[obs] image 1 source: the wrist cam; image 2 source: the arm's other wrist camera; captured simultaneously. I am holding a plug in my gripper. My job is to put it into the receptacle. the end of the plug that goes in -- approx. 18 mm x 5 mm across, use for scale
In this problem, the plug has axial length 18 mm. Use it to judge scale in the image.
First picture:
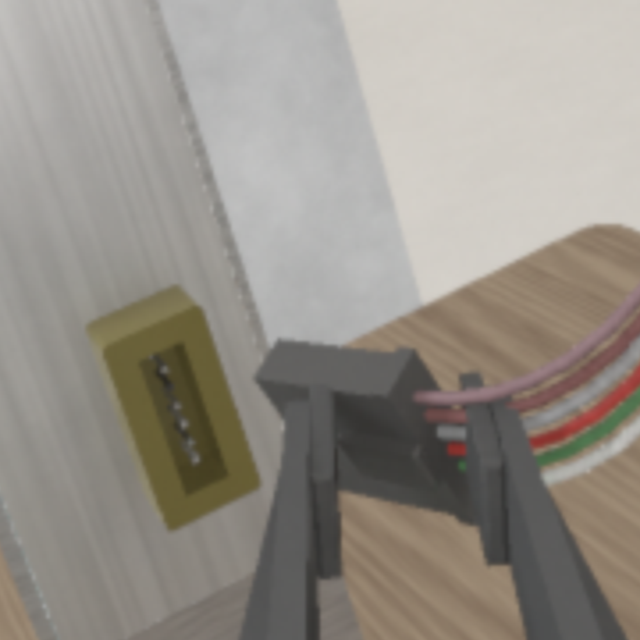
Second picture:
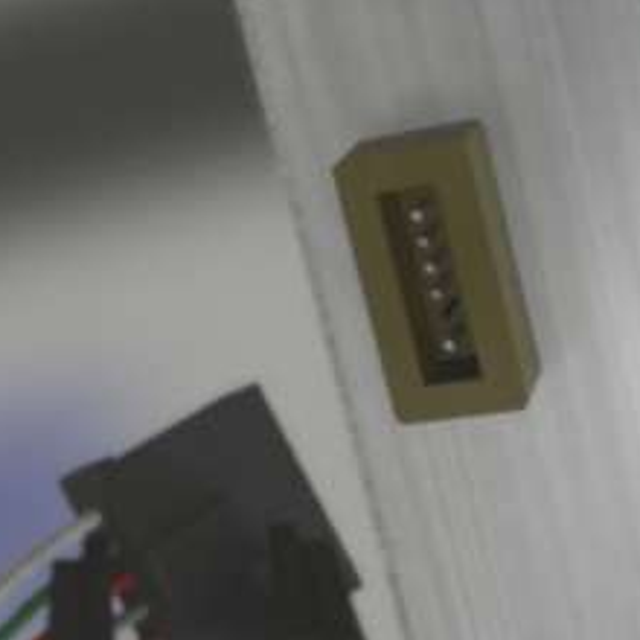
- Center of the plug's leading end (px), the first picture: (305, 415)
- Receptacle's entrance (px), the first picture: (184, 420)
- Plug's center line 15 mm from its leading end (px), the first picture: (423, 435)
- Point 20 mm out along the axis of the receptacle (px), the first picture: (243, 494)
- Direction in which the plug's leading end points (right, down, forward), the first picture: [-0.76, 0.02, 0.65]
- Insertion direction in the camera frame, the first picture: [-0.41, -0.18, 0.90]
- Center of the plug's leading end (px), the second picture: (294, 487)
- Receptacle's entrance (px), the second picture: (429, 286)
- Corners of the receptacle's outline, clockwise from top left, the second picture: (375, 193), (435, 182), (483, 378), (424, 386)
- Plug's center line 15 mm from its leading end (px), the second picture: (160, 574)
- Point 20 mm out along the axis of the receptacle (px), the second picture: (376, 365)
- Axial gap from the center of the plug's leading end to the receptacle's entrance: 24.4 mm
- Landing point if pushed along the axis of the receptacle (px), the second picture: (368, 376)
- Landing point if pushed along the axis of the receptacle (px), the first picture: (225, 335)
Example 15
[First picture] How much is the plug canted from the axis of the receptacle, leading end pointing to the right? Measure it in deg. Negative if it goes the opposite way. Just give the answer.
-25
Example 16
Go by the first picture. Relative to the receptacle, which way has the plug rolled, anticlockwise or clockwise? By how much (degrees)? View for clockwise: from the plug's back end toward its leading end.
Anticlockwise, 19°
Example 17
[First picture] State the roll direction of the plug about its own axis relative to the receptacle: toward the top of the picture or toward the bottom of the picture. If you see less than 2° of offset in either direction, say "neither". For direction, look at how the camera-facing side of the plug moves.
Down
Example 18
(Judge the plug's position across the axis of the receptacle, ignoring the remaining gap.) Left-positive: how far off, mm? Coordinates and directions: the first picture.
-5.2 mm
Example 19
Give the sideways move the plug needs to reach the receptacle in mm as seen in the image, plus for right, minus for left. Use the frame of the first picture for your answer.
-5.2 mm
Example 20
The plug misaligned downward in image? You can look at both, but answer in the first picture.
No
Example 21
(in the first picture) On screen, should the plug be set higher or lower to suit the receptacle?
lower
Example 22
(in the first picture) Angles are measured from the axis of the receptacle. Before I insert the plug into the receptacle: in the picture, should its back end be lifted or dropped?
Dropped
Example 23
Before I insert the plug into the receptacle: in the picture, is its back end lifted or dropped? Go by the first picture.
Lifted
